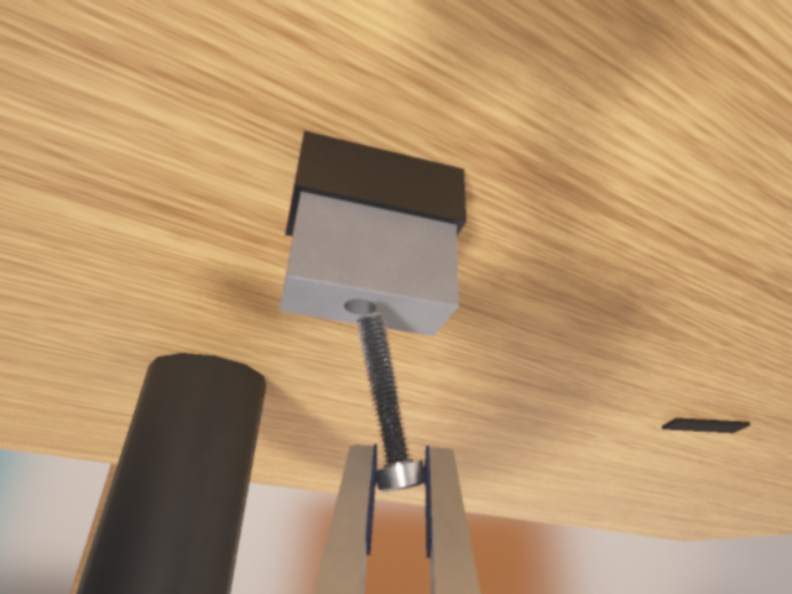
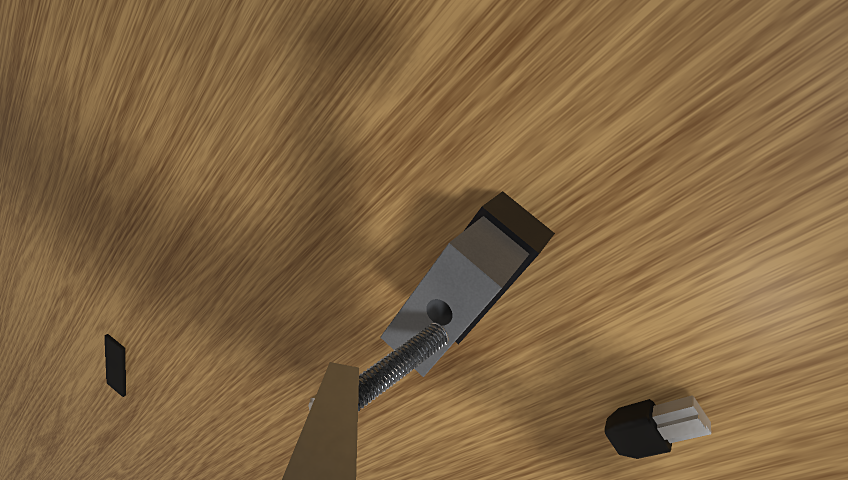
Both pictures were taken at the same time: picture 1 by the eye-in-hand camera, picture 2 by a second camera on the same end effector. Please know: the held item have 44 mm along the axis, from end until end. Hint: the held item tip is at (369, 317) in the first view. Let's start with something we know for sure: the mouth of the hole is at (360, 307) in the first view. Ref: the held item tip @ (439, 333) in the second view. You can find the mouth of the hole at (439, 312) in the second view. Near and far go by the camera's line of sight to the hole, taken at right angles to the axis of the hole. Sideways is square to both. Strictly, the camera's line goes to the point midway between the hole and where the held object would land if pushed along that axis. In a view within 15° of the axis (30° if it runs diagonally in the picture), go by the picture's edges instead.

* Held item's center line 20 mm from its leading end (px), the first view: (384, 390)
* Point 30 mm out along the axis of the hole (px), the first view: (351, 411)
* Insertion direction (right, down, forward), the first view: [0.04, -0.85, 0.53]
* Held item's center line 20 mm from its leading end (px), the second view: (391, 368)
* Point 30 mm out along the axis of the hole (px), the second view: (389, 362)
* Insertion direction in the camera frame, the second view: [0.46, -0.32, 0.83]
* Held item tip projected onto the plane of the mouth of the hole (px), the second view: (446, 325)
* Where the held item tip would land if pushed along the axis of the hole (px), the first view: (370, 301)
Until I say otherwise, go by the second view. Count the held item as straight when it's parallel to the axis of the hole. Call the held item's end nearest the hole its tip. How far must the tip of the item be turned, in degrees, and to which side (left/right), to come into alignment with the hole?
9 degrees, left
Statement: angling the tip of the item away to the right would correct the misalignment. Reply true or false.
false
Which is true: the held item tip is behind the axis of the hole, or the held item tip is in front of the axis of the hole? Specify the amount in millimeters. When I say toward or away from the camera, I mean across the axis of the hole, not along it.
2 mm behind
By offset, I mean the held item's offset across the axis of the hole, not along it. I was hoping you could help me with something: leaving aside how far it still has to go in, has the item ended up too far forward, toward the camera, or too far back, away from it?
back
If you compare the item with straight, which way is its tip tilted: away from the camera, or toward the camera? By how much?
Toward the camera, 18 degrees
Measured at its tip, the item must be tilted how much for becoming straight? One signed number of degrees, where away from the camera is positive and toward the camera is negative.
+18°
